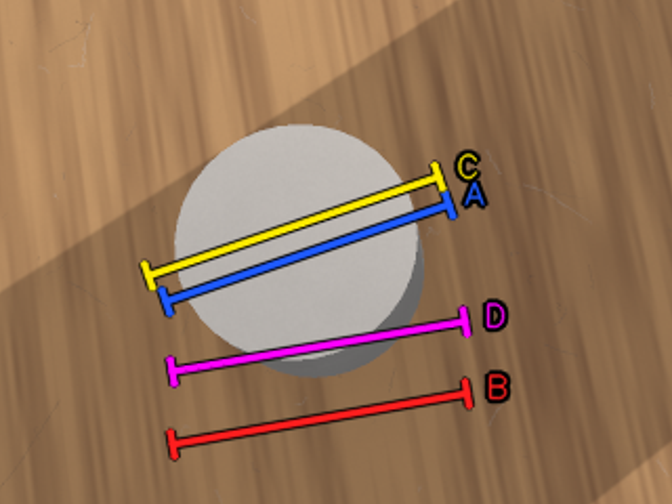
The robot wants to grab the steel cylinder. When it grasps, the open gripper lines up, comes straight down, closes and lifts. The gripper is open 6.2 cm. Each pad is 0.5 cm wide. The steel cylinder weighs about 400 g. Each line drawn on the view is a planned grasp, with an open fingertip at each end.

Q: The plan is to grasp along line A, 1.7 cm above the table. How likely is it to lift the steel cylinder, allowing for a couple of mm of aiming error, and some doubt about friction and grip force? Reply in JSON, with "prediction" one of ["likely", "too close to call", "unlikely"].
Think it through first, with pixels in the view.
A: Open fingertips: [165, 301] and [448, 204]
Way in: clear.
The fingers overlap it by 1.2 cm from their tips.
Width at the pads: 4.7 cm
Once gripped, the pads press on it head-on.
Weight: about 400 g
Center of mass: [307, 256], 0.0 cm horizontally from the middle of where it's gripped
The pads can hold that.
Answer: {"prediction": "likely"}
